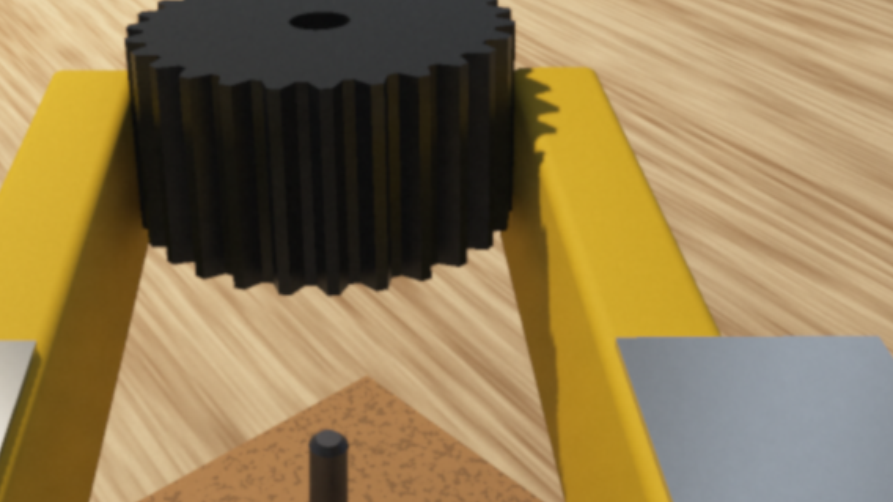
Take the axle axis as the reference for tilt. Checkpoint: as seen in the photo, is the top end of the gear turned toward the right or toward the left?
left

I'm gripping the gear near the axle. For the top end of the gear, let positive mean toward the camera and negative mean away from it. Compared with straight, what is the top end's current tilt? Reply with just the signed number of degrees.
-5

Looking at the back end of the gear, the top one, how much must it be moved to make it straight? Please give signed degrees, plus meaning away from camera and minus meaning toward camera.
-5°

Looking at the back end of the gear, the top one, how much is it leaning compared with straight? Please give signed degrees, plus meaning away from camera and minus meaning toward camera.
+5°

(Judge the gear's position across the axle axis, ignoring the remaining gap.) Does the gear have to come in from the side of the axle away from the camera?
No

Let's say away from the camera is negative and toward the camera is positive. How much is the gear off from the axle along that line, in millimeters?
+3.2 mm

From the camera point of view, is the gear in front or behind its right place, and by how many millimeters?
In front, 3.2 mm
